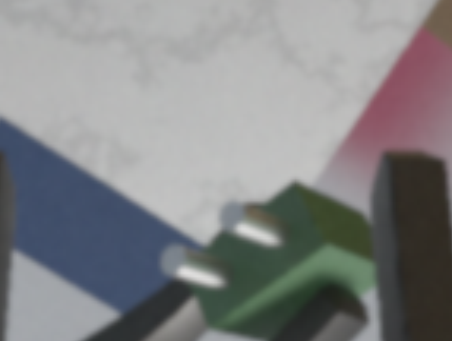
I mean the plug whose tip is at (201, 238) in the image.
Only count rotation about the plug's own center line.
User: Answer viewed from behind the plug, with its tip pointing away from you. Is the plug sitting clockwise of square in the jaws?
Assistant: no
